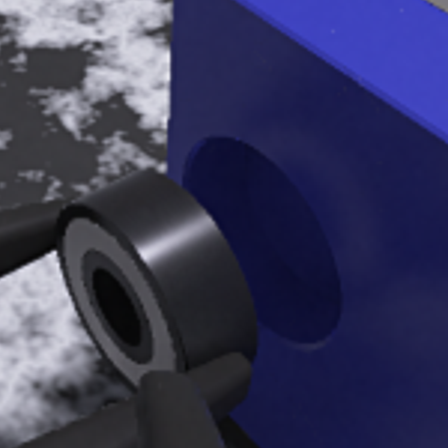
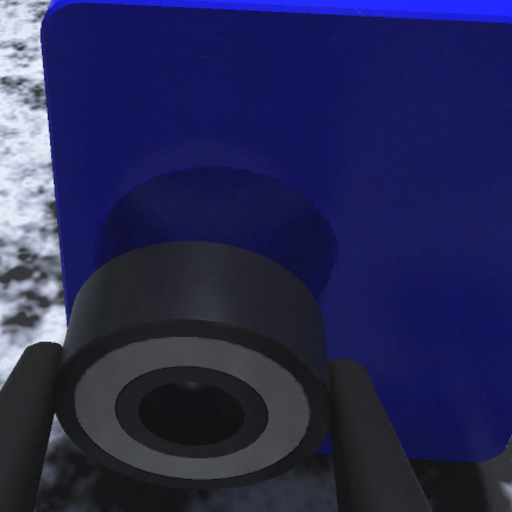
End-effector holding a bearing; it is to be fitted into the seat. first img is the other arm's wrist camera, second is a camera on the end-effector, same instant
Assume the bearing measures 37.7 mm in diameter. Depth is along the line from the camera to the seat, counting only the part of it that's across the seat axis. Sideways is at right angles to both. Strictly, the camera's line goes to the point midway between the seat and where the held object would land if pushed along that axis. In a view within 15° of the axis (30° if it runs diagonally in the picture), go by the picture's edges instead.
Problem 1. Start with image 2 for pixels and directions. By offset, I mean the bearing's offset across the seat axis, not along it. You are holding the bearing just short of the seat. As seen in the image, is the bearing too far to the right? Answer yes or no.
No
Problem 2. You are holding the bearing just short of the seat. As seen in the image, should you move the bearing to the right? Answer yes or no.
Yes
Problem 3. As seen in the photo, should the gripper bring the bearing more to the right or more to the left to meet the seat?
It should bring it more to the right.
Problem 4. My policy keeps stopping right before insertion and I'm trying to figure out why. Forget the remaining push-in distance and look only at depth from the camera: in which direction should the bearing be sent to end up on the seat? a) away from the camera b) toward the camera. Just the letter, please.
b
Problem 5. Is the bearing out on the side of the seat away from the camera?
Yes
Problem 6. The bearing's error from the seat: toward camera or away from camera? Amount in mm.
Away from camera, 1.1 mm.
